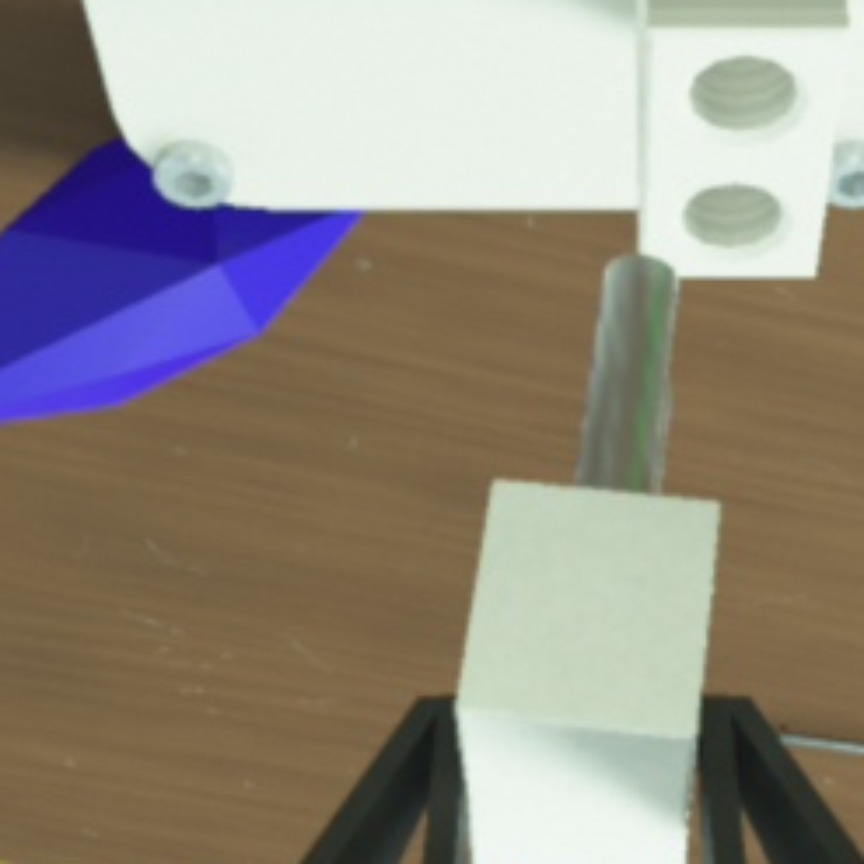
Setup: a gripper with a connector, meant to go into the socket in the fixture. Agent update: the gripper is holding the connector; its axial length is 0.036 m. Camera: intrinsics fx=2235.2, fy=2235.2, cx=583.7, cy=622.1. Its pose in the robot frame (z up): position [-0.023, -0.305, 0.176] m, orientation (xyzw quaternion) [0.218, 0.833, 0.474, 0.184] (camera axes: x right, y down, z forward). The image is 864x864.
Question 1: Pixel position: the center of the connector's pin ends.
(639, 333)
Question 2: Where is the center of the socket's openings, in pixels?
(737, 165)
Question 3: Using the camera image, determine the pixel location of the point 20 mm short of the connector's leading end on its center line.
(605, 592)
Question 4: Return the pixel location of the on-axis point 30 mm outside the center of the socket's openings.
(753, 557)
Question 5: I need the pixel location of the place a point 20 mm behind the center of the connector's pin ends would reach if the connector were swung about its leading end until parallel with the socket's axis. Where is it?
(643, 594)
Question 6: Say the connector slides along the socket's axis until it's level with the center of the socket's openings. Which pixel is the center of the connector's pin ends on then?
(638, 228)
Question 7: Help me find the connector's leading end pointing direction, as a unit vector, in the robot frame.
[-0.01, 0.01, -1.00]
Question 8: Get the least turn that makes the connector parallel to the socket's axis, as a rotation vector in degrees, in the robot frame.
[-4, -6, 0]
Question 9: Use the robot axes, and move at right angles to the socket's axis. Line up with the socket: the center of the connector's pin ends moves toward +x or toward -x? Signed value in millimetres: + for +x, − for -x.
-9
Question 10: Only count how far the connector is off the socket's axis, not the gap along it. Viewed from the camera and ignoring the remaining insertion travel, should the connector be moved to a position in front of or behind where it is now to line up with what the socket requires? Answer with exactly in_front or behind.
in_front
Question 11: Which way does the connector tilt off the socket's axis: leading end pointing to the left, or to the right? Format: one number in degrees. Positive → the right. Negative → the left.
+7
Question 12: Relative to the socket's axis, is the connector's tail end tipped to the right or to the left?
Left
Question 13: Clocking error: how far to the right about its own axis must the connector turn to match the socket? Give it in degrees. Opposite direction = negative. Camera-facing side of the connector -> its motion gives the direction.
0
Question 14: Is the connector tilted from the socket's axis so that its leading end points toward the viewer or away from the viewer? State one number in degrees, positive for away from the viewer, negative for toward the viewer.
+1
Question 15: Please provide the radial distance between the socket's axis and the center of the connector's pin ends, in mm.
9 mm
